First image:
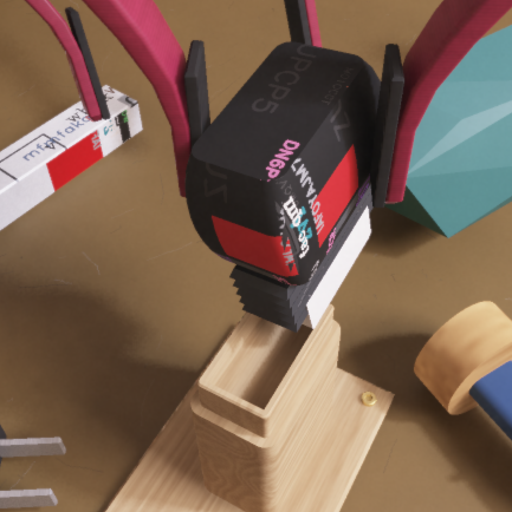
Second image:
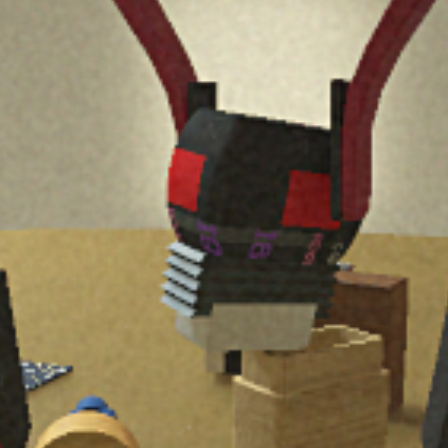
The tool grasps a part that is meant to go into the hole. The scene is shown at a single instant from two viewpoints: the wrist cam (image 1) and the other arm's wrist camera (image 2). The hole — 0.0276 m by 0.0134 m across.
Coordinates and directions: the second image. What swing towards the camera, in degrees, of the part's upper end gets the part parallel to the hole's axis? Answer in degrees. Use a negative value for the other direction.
0

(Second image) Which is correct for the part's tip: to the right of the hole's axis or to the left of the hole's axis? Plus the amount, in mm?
left, 16 mm

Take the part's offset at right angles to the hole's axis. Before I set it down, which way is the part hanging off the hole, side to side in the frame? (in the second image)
Left

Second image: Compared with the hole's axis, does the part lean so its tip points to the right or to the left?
left

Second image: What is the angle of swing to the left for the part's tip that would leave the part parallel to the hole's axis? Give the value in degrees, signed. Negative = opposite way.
-11

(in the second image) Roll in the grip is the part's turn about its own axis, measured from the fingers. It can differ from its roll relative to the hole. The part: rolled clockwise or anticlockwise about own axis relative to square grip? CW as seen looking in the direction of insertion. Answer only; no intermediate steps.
clockwise

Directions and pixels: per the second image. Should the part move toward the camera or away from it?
away

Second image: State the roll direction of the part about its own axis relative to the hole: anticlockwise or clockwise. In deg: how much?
clockwise, 2 degrees

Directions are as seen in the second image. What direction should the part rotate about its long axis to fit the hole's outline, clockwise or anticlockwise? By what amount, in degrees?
anticlockwise, 2 degrees
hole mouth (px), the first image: x=268, y=342
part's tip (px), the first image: x=317, y=272
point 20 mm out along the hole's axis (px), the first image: x=267, y=281
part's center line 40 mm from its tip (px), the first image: x=288, y=142
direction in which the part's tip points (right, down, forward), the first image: [0.17, 0.64, 0.75]
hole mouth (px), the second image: x=313, y=340
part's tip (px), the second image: x=241, y=341
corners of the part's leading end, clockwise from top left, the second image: x=176, y=333, x=272, y=331, x=304, y=349, x=206, y=351
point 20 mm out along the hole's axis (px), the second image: x=314, y=255
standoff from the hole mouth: 3 mm
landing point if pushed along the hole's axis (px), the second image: x=241, y=352
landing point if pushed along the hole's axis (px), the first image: x=317, y=279

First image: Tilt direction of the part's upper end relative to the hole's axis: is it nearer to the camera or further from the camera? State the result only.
nearer

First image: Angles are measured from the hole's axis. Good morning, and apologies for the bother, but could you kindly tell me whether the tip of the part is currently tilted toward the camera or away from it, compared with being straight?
Away
